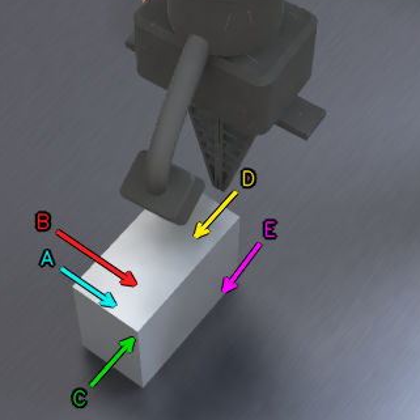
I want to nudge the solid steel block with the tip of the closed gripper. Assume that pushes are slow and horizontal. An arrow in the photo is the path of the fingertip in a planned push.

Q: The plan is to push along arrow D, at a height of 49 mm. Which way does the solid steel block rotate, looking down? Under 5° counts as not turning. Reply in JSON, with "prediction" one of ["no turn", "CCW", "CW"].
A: {"prediction": "no turn"}
